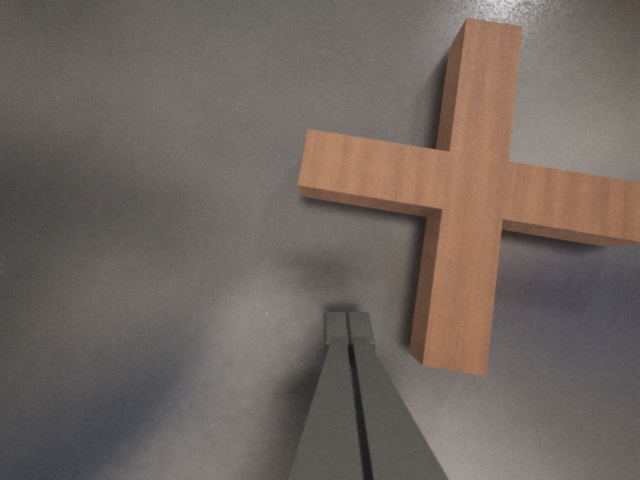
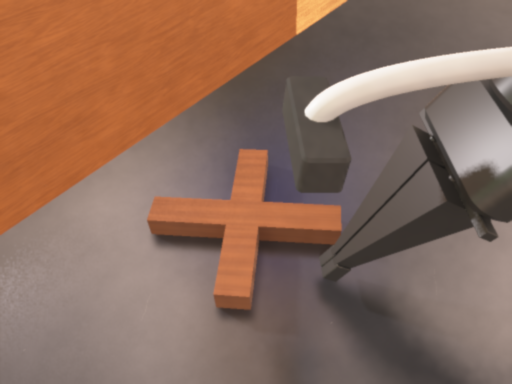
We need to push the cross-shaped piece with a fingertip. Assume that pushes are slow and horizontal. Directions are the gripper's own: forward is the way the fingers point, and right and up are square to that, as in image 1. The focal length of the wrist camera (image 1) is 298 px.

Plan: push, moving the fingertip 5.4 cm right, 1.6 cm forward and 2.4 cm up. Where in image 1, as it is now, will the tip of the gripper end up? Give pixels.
(464, 257)

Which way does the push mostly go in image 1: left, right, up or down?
right

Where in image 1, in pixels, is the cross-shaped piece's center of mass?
(465, 190)

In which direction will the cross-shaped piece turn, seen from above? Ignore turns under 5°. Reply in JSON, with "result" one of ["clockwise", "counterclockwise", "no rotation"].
{"result": "counterclockwise"}

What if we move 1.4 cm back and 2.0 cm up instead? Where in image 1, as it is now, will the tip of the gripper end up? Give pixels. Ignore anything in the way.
(350, 310)
